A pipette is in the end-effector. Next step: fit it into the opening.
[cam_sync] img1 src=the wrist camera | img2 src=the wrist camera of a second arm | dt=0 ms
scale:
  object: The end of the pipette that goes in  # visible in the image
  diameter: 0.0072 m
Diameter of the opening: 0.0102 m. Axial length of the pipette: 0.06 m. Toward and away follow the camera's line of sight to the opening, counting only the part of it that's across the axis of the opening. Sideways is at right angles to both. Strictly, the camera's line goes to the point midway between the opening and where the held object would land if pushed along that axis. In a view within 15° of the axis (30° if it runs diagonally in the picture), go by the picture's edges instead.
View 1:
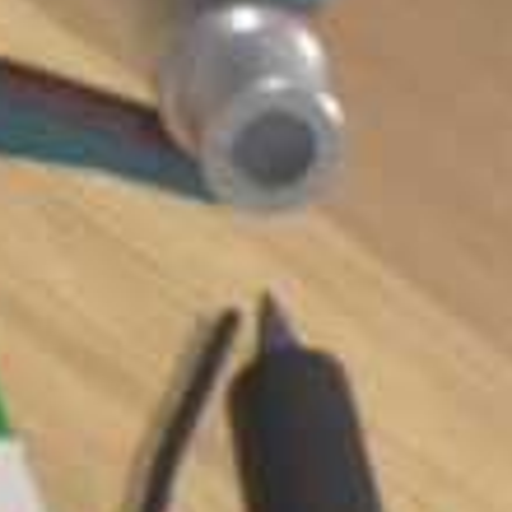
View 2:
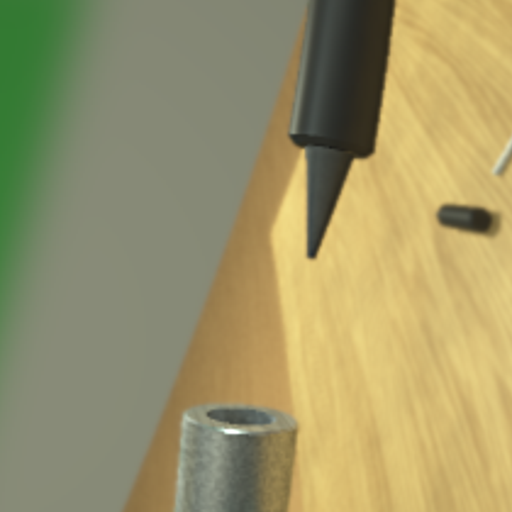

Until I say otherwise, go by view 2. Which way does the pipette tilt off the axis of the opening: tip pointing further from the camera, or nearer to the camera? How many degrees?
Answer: nearer, 4°
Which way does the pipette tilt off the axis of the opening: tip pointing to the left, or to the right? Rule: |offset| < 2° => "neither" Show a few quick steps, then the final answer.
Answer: Tip at [310, 259]
30 mm back along its center line: [345, 49]
If it were straight, that would be at [316, 43]
The difference has a component of 29.6 px to the right
At about 7.05 px/mm, that's 29.6 / 7.05 = 4.2 mm
Its rear end leans asin(4.2 / 30) = 8° that way, so its tip points to the left
Answer: left
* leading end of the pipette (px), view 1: [265, 295]
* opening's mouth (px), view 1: [274, 151]
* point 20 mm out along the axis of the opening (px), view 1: [311, 227]
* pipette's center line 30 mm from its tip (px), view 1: [308, 492]
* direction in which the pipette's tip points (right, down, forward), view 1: [0.05, -0.54, 0.84]
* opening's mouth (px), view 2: [241, 416]
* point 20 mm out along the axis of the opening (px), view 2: [251, 276]
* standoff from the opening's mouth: 23.0 mm
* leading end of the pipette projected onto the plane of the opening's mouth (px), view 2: [297, 421]
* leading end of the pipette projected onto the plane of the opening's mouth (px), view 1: [228, 202]
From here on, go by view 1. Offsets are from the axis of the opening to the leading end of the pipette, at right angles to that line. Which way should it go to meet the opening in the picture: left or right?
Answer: Right
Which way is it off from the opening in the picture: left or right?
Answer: Left
